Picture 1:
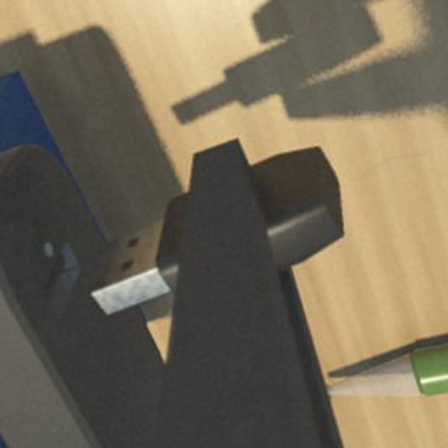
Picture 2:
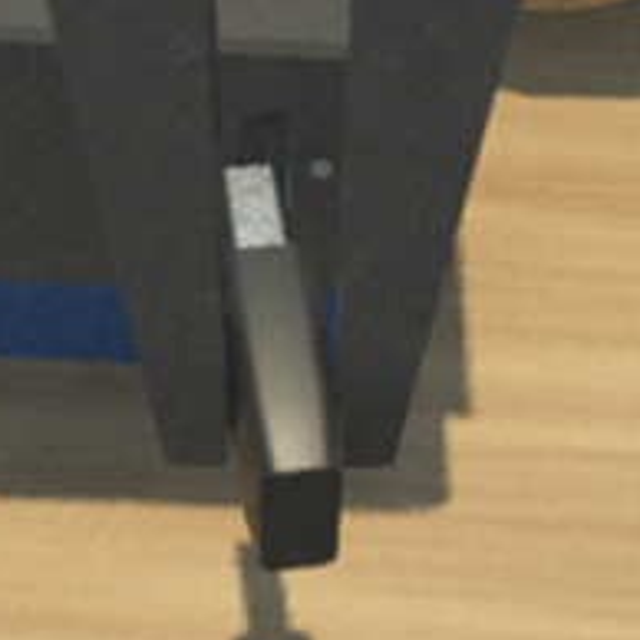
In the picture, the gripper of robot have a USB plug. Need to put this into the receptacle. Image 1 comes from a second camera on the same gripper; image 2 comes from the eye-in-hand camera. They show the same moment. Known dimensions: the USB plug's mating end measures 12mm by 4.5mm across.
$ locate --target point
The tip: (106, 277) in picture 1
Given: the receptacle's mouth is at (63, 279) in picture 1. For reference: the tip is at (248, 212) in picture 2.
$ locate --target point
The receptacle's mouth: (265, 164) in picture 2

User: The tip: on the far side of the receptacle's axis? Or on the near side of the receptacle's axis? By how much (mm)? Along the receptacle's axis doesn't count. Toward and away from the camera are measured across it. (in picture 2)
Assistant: 0.1 mm to the near side
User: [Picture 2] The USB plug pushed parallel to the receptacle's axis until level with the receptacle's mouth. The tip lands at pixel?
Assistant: (248, 163)
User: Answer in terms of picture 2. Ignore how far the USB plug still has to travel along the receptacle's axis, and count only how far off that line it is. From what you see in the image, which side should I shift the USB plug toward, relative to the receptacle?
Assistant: The right
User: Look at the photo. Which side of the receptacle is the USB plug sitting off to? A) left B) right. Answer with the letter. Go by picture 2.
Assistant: A
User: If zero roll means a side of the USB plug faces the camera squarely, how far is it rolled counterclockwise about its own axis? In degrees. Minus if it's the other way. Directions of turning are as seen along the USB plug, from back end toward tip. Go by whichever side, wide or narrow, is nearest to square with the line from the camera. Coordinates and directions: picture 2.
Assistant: -6
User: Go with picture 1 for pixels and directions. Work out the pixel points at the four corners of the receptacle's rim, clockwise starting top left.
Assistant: (66, 241), (80, 267), (59, 320), (43, 291)
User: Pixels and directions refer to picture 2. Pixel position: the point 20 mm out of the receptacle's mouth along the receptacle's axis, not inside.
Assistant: (264, 320)
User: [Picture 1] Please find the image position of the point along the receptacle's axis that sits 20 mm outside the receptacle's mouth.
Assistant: (185, 247)
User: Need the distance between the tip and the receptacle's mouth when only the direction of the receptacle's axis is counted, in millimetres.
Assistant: 6.6
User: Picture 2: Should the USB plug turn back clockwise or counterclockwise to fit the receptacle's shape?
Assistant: clockwise
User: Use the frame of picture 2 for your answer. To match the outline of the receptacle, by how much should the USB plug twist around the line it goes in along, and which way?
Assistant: Clockwise, 3°.
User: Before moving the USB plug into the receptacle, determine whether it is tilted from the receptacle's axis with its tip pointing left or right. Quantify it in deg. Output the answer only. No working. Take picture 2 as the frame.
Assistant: 7° left
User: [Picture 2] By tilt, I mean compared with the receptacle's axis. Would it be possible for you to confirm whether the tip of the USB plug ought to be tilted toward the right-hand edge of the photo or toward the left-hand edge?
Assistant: It ought to be tilted toward the right-hand edge.
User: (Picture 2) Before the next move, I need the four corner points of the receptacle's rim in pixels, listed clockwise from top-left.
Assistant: (240, 111), (297, 114), (288, 213), (235, 211)
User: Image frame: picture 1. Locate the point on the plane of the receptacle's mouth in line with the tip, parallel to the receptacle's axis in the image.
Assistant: (67, 287)
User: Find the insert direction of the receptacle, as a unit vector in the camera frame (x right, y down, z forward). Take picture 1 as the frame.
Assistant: [-0.90, 0.29, 0.33]
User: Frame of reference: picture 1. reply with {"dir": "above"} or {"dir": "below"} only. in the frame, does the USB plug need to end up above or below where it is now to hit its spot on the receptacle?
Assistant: {"dir": "above"}
